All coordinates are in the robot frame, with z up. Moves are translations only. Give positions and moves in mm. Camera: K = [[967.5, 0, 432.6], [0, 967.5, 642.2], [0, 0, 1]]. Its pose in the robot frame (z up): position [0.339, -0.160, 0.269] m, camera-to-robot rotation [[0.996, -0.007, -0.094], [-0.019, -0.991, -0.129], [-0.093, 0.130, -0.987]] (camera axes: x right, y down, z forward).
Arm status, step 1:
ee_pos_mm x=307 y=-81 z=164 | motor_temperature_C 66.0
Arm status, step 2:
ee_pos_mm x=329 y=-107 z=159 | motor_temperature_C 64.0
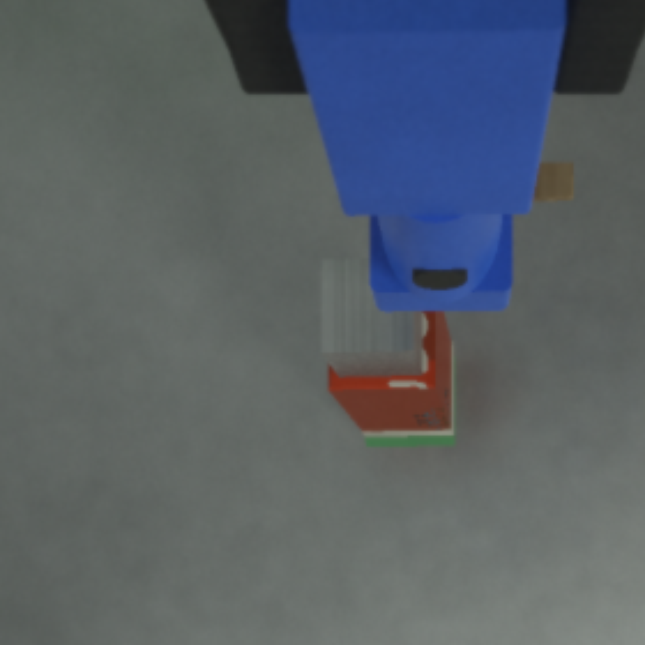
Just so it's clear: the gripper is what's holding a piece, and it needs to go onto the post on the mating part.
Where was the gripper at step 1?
x=307 y=-81 z=164
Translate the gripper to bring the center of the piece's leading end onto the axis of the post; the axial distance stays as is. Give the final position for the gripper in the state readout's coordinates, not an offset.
x=312 y=-109 z=159
